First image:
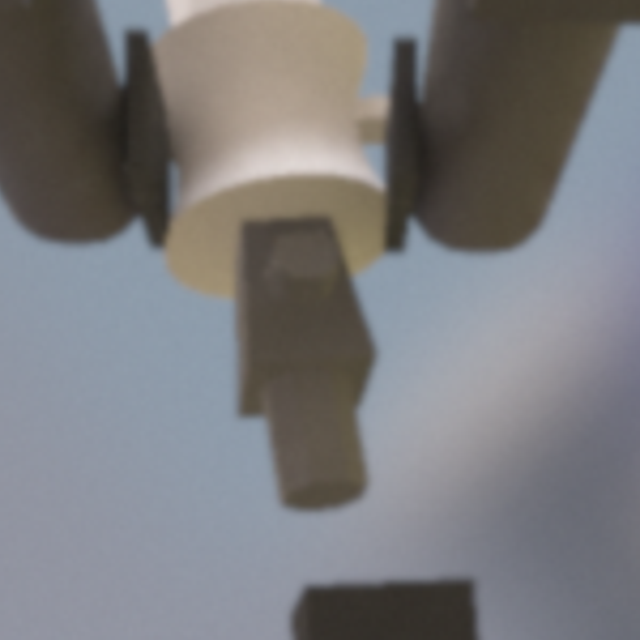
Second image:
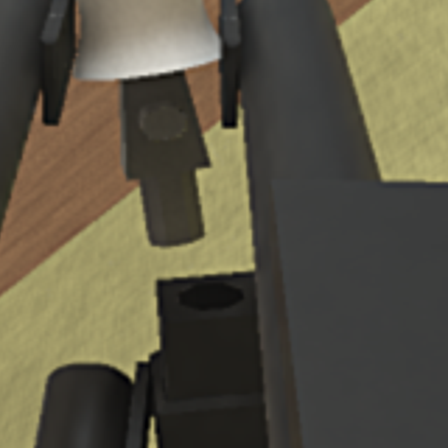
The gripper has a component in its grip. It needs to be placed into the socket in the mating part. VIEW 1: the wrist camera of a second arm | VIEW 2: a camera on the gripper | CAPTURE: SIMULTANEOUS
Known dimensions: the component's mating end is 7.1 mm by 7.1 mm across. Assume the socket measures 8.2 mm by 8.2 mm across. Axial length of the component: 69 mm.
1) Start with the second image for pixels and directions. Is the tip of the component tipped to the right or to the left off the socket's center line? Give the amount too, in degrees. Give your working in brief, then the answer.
Tip at (176, 239)
20 mm back along its center line: (152, 84)
If it were straight, that would be at (166, 86)
The difference has a component of 14.1 px to the left
At about 8.1 px/mm, that's 14.1 / 8.1 = 1.7 mm
Its rear end leans asin(1.7 / 20) = 5° that way, so its tip points to the right
So: Right, 5°
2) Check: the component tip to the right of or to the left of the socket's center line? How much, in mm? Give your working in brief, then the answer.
Tip at (176, 239), socket at (210, 295)
Gap along the axis ≈ 8.3 mm
Pushed straight in, it lands at (180, 300)
Its miss has a component of 30.5 px to the left
Scale that way ≈ 7.81 px/mm
Offset = 30.5 / 7.81 = 3.9 mm
So: Left, 3.9 mm
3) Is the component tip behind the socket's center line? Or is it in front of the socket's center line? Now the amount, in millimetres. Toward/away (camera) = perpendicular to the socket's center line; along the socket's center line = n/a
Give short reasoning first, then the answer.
The second image: tip at (176, 239), socket at (210, 295)
The first image: tip at (324, 496), socket at (379, 597)
Let g be the gap along the axis, d the offset away from the second image's camera, and s the offset to the right in the second image
s ≈ -3.9 mm
In the second image it looks 7.2 mm out along the axis: 0.91 g + 0.41 d = 7.2
In the first image it looks 8.4 mm out along the axis: 0.98 g - 0.18 d - 0.01 s = 8.4
Solving: g = 8.4 mm, d = -1.0 mm
So: In front, 1.0 mm
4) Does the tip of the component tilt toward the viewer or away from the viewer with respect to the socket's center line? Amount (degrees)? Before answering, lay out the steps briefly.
If it were straight, the component would be seen about 68° from end-on
It's seen about 75° from end-on
Its rear end leans 75 - 68 = 7° away from the viewer, so its tip points toward the viewer
So: Toward, 7°
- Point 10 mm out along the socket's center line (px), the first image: (370, 476)
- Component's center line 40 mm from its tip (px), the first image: (249, 52)
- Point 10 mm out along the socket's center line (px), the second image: (206, 222)
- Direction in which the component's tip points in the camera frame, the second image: [0.15, 0.98, 0.13]
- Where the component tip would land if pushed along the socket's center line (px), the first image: (331, 598)
